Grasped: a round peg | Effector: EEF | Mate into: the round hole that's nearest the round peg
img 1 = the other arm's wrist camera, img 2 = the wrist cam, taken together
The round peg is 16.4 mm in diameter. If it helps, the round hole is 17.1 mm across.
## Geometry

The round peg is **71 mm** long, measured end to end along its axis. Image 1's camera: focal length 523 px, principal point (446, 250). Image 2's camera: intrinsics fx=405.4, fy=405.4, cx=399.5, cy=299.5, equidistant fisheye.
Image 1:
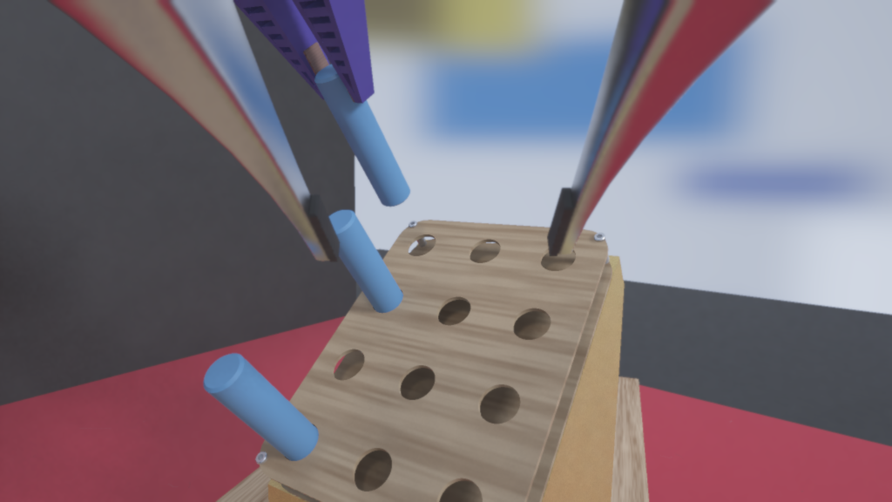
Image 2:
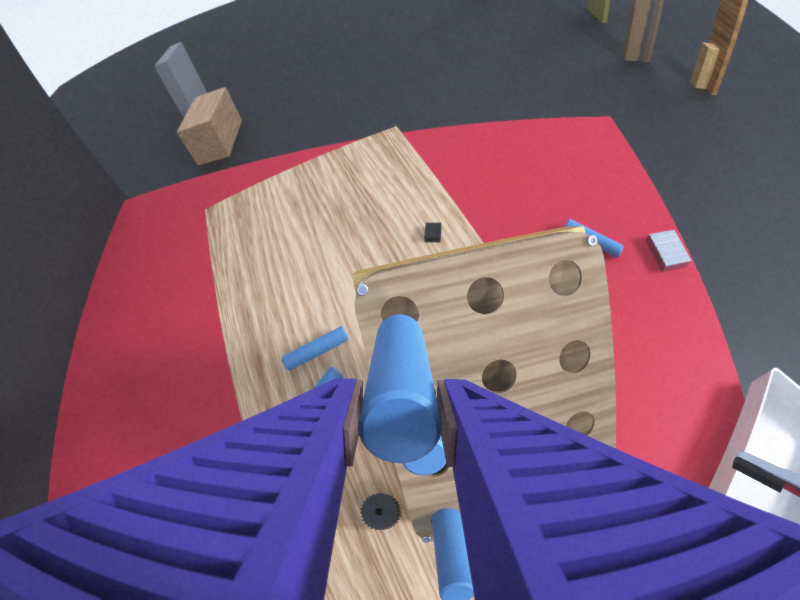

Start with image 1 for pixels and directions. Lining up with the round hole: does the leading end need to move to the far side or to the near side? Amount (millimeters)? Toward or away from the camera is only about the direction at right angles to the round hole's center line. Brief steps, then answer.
Leading end at (396, 197), round hole at (421, 245)
Gap along the axis ≈ 35.2 mm
Pushed straight in, it lands at (421, 245)
Its miss has a component of 0.2 px to the near side
Scale that way ≈ 1.12 px/mm
Offset = 0.2 / 1.12 = 0.2 mm
Answer: Far side, 0.2 mm
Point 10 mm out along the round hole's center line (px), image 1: (414, 232)
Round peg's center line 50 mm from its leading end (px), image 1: (353, 113)
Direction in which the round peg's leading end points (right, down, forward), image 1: [0.33, 0.69, 0.65]
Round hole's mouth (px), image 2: (399, 315)
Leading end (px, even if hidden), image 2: (399, 336)
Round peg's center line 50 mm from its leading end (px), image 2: (399, 389)
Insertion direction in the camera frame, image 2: [0.00, -0.17, 0.99]
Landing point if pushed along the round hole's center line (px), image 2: (399, 315)
